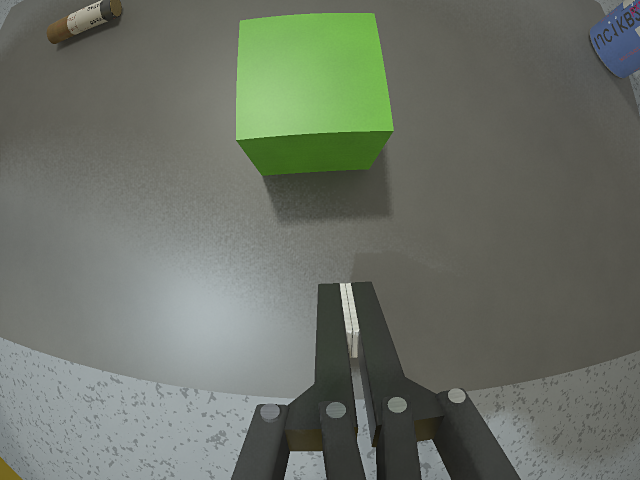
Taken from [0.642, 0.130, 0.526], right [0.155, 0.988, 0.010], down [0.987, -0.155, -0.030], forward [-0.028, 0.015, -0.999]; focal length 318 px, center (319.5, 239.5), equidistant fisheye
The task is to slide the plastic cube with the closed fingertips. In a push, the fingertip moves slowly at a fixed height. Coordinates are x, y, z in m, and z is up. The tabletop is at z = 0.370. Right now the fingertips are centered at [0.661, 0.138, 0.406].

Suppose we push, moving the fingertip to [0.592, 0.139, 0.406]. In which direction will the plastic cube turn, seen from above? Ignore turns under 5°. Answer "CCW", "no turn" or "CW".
no turn

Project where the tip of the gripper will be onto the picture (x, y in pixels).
[318, 122]

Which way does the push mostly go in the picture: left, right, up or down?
up

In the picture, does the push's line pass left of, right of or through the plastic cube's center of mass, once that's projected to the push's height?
Through it

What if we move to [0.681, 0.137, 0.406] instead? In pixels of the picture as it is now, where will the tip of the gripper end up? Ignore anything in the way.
[349, 346]

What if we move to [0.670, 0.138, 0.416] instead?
[350, 324]

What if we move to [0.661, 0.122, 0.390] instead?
[304, 296]

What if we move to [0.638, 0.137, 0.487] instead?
[367, 205]
